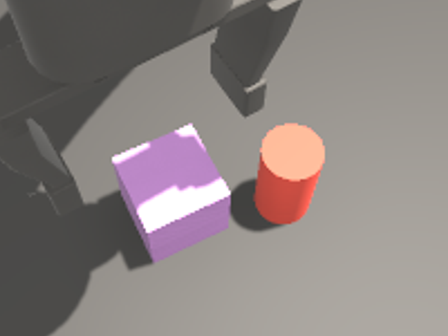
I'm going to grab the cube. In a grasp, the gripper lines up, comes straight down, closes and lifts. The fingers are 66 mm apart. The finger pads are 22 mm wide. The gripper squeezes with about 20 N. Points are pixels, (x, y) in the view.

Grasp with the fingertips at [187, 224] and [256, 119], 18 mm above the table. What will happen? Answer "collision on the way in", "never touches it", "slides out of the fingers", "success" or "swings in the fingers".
collision on the way in
